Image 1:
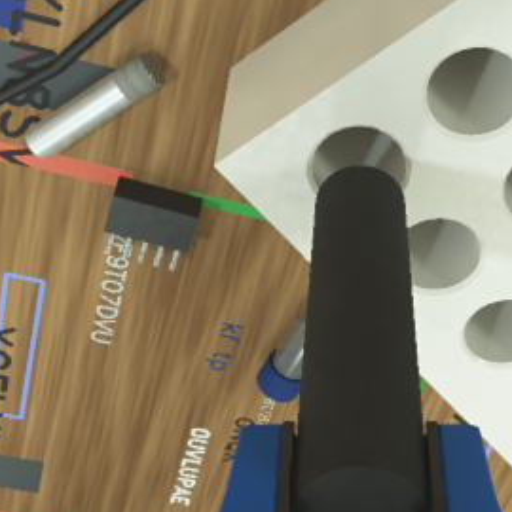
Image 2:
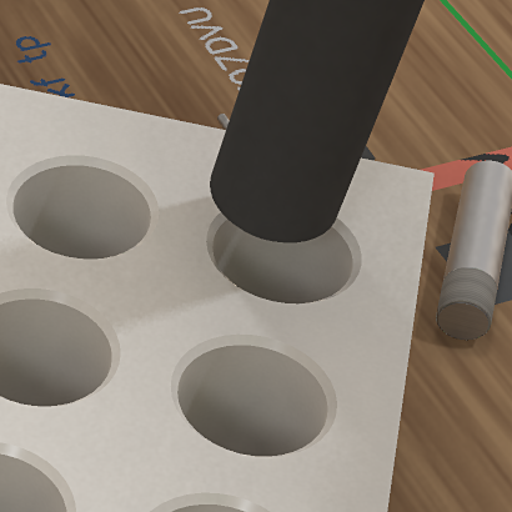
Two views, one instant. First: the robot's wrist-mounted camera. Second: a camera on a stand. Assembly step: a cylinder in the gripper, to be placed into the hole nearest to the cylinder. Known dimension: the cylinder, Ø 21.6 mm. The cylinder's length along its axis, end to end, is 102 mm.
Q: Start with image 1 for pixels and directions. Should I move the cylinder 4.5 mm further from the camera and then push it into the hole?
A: No. That move goes the wrong way. Tilt the cylinder's back end 5 degrees further from the camera, pivoting on its tip. Move the cylinder 4.5 mm nearer to the camera. Then slide it straight in.
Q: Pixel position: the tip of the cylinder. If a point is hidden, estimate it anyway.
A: x=360, y=201
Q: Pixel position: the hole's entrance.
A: x=358, y=170
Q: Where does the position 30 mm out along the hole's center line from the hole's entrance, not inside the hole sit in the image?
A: x=363, y=243
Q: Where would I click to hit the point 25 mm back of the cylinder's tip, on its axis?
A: x=360, y=256
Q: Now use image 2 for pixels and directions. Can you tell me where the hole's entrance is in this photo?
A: x=283, y=248
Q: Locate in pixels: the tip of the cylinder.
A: x=271, y=203
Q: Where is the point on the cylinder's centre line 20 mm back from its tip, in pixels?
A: x=303, y=115
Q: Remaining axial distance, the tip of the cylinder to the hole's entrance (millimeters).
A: 6.9 mm
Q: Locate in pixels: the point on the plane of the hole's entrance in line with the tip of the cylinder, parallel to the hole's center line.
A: x=264, y=233
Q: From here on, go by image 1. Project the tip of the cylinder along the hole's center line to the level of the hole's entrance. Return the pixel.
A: x=359, y=185
